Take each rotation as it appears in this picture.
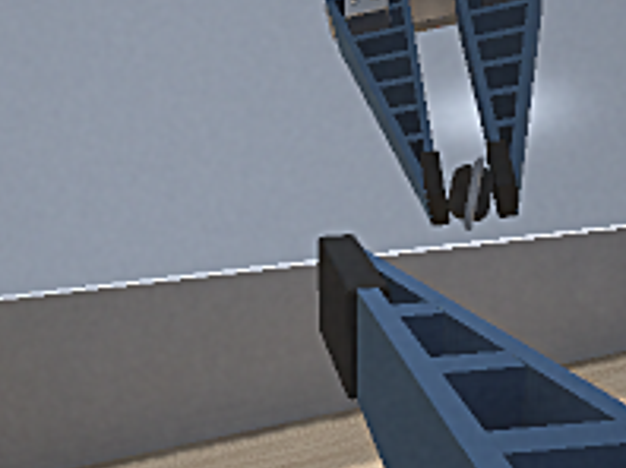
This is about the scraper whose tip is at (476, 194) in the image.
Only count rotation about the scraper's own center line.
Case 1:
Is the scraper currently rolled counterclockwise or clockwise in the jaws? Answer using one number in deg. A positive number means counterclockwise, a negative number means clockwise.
-18.5
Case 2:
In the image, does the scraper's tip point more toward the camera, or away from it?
toward
